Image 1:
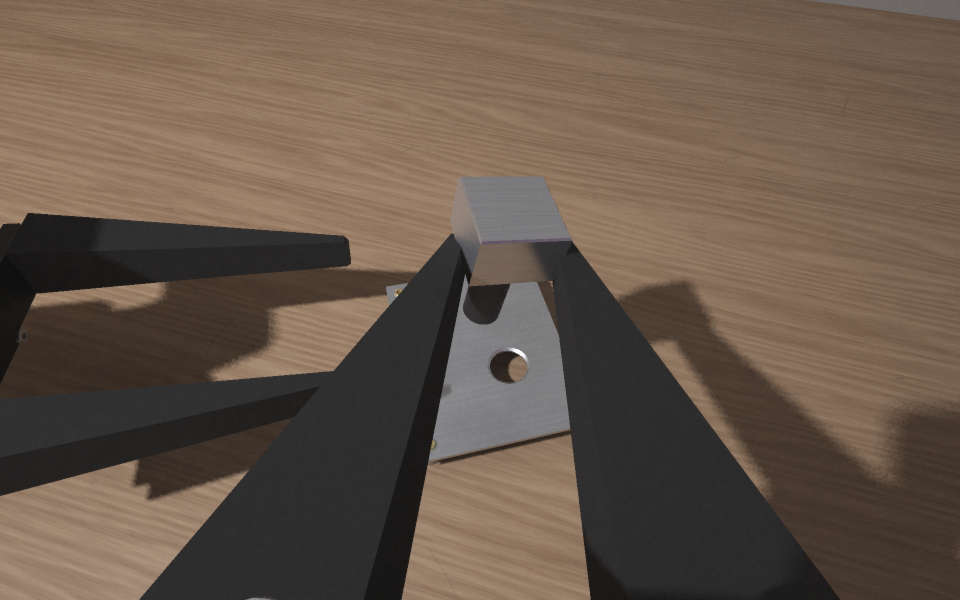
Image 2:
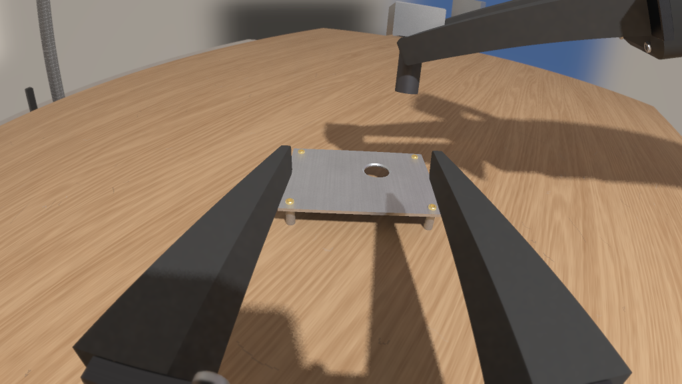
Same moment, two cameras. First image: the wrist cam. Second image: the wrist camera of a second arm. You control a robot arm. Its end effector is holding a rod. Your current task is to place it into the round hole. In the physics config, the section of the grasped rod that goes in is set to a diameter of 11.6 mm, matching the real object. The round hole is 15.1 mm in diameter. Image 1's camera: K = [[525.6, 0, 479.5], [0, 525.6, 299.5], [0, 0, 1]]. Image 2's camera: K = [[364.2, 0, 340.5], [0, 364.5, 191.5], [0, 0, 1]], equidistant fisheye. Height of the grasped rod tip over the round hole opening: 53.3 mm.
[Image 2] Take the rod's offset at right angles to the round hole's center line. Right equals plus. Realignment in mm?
-11 mm
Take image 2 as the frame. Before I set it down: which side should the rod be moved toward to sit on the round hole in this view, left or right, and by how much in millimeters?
Left, 11 millimeters
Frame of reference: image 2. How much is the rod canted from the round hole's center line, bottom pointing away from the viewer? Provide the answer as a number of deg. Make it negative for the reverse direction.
-10
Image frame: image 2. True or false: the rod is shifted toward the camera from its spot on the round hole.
True
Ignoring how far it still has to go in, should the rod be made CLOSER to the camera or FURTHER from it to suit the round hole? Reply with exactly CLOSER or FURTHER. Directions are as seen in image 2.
FURTHER
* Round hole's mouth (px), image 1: (508, 365)
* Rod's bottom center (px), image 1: (481, 309)
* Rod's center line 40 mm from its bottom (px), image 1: (511, 215)
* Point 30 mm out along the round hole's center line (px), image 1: (513, 321)
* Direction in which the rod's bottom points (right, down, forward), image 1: [-0.19, 0.61, 0.77]
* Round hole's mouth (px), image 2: (376, 170)
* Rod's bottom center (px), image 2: (406, 92)
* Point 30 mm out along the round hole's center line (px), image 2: (381, 123)
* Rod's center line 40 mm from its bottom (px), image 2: (415, 13)
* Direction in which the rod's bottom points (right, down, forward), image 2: [-0.09, 0.92, 0.39]
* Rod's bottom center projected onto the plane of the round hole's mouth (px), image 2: (394, 183)
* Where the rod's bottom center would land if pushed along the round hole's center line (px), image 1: (477, 392)
